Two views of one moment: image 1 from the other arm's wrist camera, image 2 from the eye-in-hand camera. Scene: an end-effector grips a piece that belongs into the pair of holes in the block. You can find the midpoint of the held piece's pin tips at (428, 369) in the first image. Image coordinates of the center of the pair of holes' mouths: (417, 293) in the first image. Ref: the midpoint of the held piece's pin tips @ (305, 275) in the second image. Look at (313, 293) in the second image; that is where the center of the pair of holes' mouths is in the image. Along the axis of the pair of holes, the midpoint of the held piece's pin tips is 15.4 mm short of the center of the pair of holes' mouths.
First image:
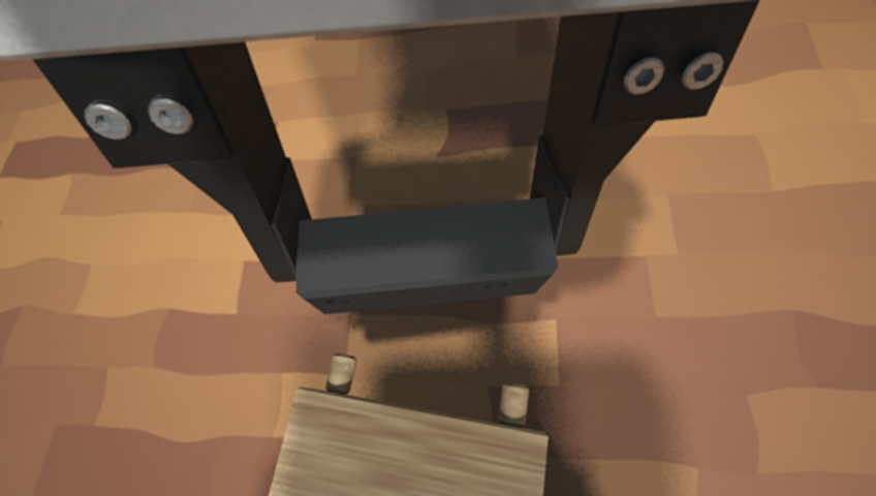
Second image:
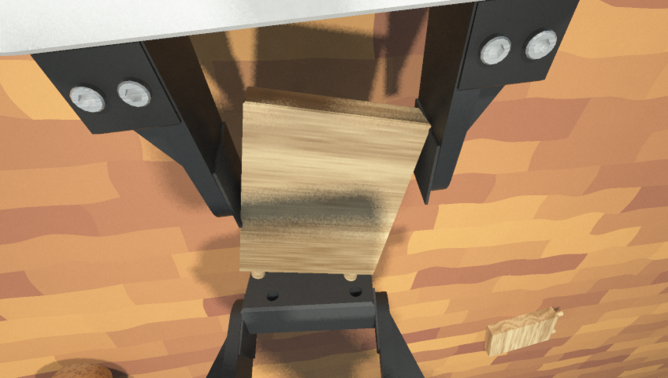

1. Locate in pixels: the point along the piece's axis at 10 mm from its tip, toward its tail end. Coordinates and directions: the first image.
(418, 425)

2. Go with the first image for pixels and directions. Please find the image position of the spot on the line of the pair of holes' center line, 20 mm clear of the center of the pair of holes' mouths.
(425, 395)

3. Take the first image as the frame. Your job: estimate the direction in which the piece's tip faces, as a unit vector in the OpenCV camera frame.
[0.17, -0.93, 0.32]

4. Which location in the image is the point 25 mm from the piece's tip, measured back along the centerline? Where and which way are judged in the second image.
(315, 224)

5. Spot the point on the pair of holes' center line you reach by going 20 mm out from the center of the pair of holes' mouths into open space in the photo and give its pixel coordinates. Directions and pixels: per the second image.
(306, 258)

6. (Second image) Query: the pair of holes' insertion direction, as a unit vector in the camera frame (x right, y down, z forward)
[0.09, 0.80, 0.59]

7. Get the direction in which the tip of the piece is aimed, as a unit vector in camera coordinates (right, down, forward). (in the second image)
[-0.18, 0.78, 0.60]

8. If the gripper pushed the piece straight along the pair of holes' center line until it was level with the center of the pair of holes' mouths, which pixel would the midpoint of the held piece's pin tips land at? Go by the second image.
(311, 301)

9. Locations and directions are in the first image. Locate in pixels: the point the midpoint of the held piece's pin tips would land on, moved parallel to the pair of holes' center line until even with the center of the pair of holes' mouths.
(420, 289)

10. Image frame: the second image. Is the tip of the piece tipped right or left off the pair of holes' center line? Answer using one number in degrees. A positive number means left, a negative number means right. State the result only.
15

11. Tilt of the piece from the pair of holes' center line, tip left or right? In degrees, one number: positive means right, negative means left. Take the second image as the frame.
-15

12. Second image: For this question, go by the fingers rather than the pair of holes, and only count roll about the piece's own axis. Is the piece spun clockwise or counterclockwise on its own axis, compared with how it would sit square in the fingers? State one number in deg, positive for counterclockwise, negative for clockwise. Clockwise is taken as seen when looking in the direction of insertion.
1

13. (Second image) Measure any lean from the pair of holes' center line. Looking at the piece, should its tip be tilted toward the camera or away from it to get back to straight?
toward

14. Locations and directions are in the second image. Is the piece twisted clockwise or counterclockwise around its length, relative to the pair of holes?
counterclockwise

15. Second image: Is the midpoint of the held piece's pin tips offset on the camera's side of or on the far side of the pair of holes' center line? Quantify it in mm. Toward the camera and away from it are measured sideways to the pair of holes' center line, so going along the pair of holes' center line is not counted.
3 mm to the camera's side

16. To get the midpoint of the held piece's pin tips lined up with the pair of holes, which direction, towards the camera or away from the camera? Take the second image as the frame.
away
